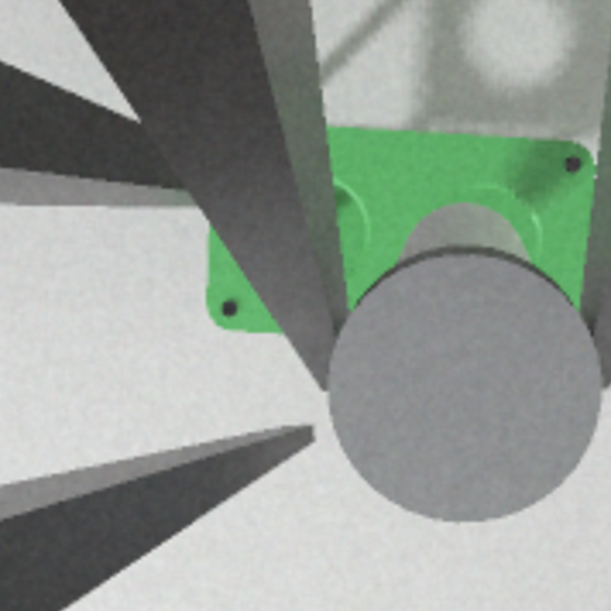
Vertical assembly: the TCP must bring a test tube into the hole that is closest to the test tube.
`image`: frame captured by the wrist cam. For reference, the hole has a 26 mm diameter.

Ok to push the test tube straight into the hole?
Not yet. Tilt the test tube's back end 5.8° right, pivoting on its tip. Shift the test tube 9.5 mm right and 1.4 mm up in the image. Then slide it straight in.
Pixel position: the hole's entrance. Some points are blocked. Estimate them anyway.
[484, 242]
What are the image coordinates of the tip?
[463, 264]
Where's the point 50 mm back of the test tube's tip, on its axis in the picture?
[463, 298]
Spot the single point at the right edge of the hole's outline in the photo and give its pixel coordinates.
[538, 242]
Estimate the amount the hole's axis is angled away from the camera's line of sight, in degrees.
7.9°
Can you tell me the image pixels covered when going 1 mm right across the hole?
4.2
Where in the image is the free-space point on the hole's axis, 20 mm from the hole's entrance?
[495, 249]
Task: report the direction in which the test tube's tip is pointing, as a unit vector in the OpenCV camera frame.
[0.06, -0.21, 0.98]
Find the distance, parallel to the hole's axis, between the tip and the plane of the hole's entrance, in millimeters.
Can't tell exactly when looking along the axis: probably 26 to 58 mm. A side view would settle it.
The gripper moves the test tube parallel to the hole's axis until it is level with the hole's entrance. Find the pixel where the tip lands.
[445, 249]
